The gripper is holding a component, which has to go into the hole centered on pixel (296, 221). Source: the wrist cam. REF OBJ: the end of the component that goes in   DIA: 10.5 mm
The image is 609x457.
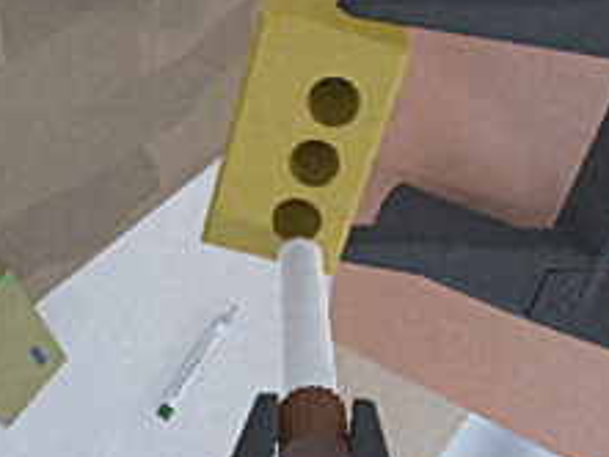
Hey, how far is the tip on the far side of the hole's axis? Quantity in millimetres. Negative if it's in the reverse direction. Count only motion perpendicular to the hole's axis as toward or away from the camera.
8.9

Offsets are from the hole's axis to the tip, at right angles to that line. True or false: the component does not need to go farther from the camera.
True
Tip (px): (299, 255)
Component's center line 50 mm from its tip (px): (308, 378)
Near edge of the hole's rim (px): (297, 198)
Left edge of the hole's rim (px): (271, 219)
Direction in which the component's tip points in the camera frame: [-0.04, -0.48, 0.87]
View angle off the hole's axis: 27°
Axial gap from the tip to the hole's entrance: 0.5 mm
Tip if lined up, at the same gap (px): (295, 222)
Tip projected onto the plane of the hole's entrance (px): (299, 254)
